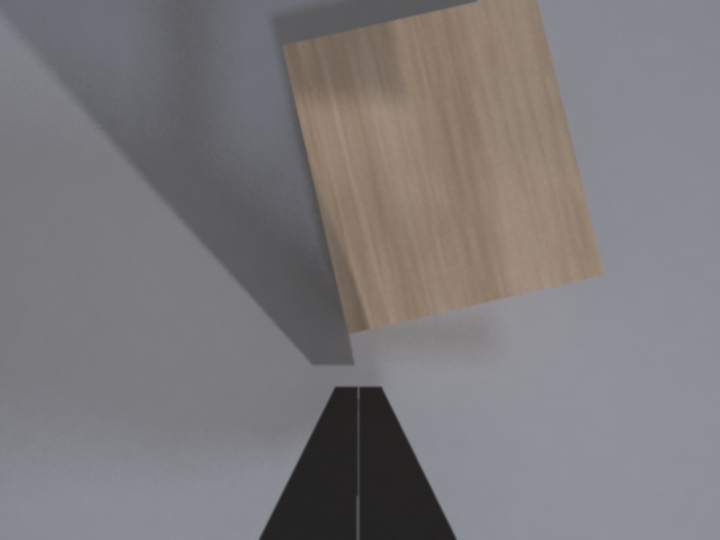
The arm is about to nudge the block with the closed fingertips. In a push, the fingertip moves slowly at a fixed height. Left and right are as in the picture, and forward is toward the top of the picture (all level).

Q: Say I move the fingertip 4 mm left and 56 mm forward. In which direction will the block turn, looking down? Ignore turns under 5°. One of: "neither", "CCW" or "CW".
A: CW

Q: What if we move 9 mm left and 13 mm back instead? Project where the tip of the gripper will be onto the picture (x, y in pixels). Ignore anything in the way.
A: (327, 454)

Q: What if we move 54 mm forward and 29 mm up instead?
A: (358, 198)

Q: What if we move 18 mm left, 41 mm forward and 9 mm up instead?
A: (291, 258)
